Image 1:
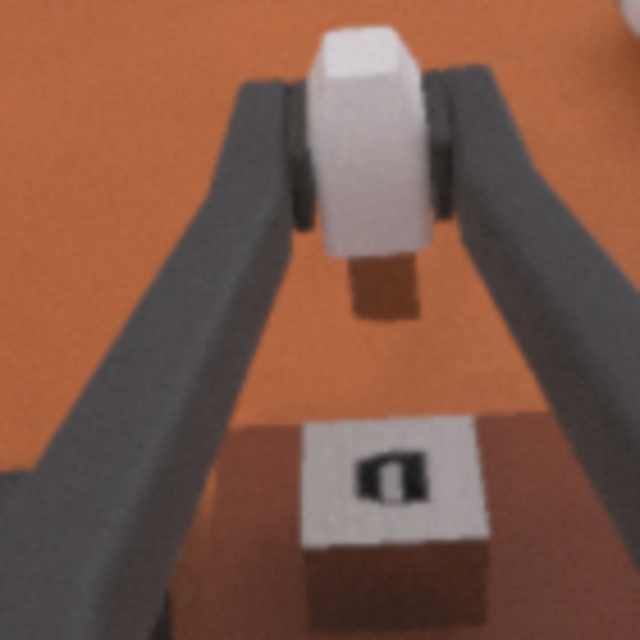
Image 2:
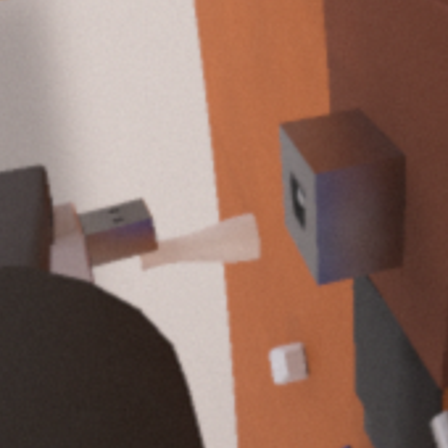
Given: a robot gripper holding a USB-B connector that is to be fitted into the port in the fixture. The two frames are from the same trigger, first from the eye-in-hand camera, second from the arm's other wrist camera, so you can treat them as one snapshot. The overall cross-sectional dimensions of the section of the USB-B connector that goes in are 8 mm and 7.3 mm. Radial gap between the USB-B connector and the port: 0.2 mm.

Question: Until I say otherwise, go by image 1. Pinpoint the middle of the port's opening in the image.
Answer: (391, 477)
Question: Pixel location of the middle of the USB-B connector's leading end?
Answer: (385, 299)
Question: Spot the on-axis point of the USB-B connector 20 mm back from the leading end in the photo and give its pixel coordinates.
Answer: (370, 154)
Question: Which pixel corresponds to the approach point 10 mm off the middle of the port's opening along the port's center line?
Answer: (389, 415)
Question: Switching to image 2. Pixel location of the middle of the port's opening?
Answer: (298, 202)
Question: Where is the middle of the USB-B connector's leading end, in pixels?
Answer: (151, 225)
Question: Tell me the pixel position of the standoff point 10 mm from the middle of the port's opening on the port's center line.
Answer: (243, 212)
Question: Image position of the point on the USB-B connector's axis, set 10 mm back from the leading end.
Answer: (95, 239)
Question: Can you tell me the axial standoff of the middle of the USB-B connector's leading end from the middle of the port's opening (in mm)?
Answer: 26.0
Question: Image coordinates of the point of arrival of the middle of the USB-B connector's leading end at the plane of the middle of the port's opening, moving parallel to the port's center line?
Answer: (296, 198)
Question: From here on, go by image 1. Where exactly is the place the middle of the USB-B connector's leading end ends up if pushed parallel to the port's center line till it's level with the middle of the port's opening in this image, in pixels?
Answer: (392, 471)
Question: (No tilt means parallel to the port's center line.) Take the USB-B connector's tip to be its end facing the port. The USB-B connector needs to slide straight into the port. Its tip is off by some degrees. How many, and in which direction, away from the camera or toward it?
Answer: 7 degrees, away from the camera.
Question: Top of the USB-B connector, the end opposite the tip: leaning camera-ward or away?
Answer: Camera-ward
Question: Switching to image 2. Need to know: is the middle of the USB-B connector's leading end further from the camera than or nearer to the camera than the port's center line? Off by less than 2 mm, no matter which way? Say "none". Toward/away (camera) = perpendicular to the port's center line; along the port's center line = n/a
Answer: none
